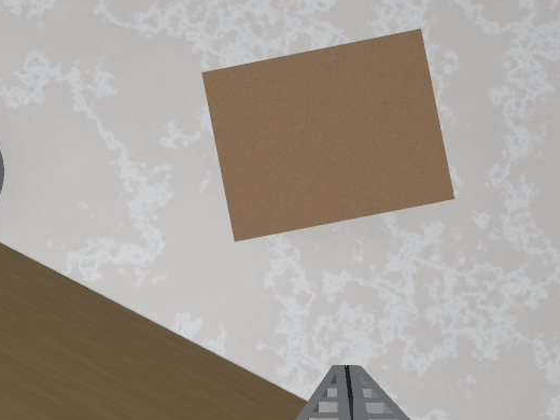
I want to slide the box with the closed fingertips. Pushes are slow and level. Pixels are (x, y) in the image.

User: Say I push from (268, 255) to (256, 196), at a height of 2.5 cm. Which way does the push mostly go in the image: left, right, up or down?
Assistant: up

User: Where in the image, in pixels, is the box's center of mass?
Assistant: (327, 148)

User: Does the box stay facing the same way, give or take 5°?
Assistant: No.
